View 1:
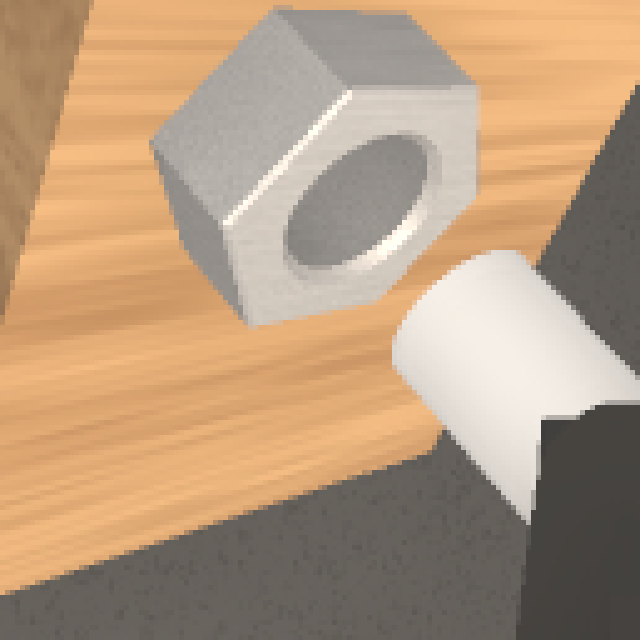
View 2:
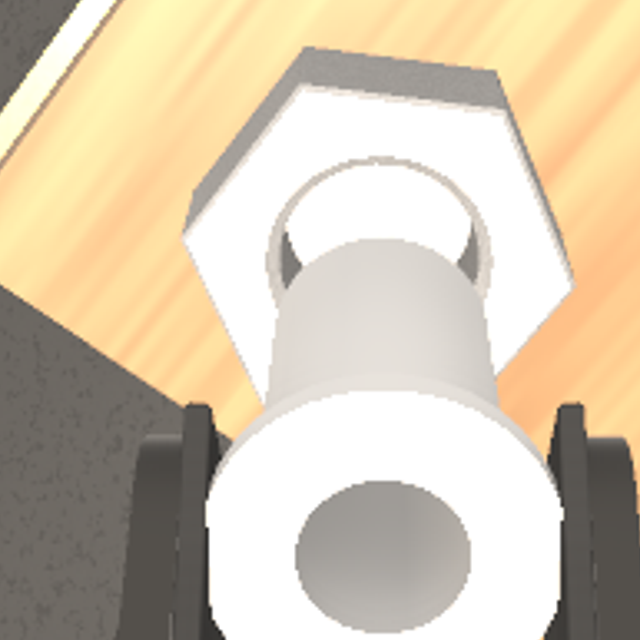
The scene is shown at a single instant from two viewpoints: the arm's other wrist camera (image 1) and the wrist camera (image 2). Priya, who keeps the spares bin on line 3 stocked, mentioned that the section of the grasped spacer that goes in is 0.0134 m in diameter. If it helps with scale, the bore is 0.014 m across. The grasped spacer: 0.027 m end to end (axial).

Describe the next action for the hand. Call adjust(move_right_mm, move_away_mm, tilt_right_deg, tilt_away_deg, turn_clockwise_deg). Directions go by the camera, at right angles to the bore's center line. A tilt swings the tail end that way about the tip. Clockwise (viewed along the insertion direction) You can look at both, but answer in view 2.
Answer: adjust(0.0, 0.1, 0, 0, 0)
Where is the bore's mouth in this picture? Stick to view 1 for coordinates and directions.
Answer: (365, 210)
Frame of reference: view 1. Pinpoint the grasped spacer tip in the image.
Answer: (461, 314)
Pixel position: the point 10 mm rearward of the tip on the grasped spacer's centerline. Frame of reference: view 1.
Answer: (540, 401)
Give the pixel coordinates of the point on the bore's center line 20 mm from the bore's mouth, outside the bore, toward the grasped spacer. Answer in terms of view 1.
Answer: (515, 376)
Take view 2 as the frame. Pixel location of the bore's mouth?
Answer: (379, 265)
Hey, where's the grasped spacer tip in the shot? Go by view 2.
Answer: (381, 337)
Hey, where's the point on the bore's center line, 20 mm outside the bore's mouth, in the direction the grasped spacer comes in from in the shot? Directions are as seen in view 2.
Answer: (381, 386)
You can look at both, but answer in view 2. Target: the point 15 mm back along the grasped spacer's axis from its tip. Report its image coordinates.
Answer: (382, 445)
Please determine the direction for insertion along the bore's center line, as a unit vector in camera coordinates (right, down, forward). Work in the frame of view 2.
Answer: [-0.01, -0.38, 0.93]
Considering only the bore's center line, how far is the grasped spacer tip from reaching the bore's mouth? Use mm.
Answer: 12.9 mm
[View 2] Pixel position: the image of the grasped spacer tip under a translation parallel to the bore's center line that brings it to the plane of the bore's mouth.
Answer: (380, 263)
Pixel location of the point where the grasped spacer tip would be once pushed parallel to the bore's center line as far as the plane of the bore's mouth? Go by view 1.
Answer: (366, 210)
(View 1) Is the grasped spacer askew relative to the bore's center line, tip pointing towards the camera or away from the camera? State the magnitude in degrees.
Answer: 0 degrees
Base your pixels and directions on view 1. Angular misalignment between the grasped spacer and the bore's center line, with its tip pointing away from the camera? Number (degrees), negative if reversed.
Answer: 0
